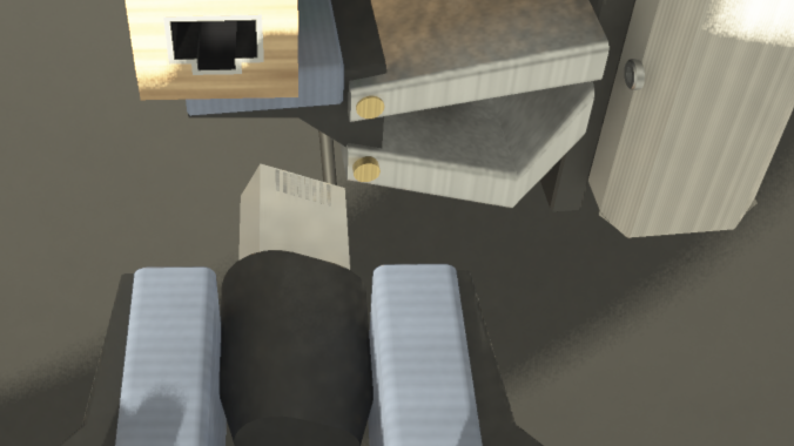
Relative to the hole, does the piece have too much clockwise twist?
Yes.
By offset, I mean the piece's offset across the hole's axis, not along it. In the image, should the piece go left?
Yes
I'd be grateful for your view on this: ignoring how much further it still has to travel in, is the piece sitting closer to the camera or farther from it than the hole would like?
farther
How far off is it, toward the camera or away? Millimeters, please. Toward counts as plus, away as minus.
-3 mm
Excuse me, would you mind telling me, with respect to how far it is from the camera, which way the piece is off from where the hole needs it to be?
Too far from the camera
